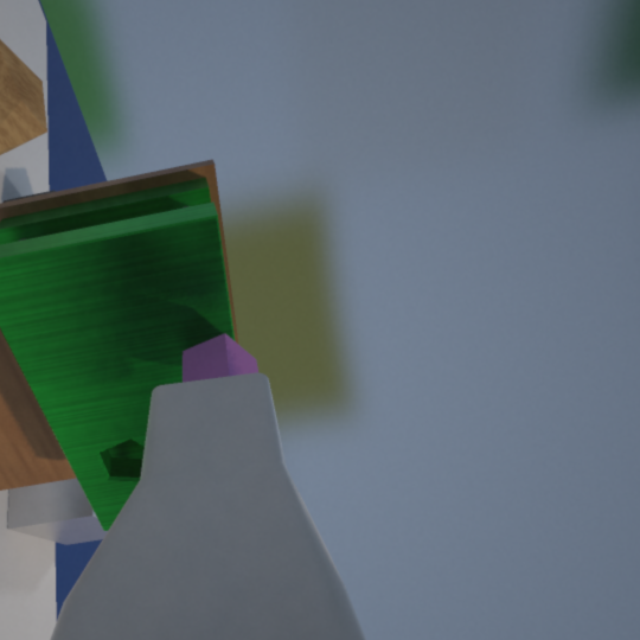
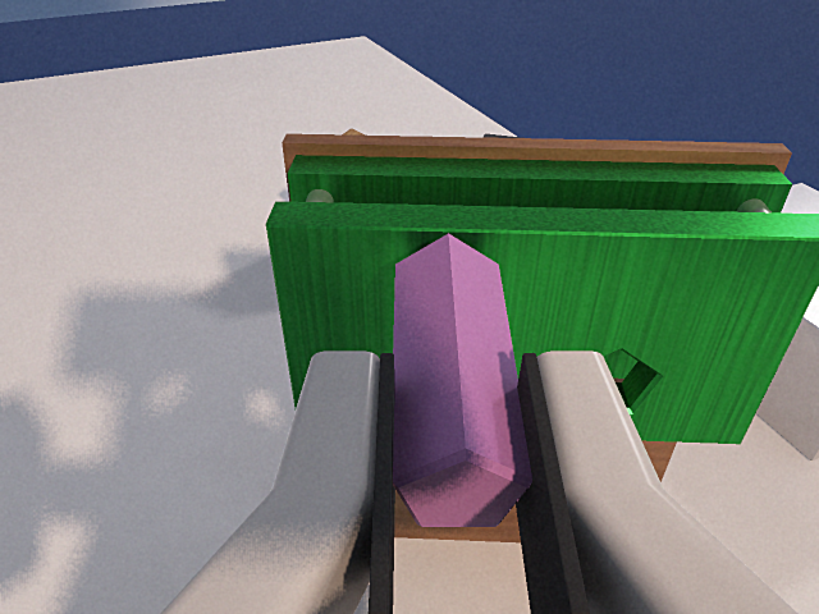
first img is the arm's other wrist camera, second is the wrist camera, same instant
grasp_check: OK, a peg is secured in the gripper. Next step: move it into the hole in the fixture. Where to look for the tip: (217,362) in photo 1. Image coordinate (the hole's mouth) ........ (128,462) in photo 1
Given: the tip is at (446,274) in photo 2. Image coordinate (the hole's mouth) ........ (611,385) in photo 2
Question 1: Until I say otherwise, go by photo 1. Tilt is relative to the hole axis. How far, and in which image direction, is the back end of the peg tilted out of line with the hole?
3° to the left

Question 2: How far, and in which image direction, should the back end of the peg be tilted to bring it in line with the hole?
3° to the right

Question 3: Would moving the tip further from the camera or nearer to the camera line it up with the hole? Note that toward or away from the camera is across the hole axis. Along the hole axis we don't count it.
Further

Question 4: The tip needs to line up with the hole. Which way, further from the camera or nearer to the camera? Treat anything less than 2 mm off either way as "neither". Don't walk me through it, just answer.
Further

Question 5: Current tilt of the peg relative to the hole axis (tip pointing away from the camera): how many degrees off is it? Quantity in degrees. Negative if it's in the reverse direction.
-3

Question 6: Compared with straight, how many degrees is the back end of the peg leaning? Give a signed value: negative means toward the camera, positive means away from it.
+3°

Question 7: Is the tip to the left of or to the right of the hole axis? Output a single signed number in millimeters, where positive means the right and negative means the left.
22

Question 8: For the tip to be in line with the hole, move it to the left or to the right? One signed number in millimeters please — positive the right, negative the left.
-22
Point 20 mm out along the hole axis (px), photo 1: (124,526)
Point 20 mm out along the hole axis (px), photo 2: (636,473)
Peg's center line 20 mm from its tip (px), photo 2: (452,369)
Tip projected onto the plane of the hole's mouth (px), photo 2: (446,254)
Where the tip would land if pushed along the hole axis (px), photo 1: (215,348)
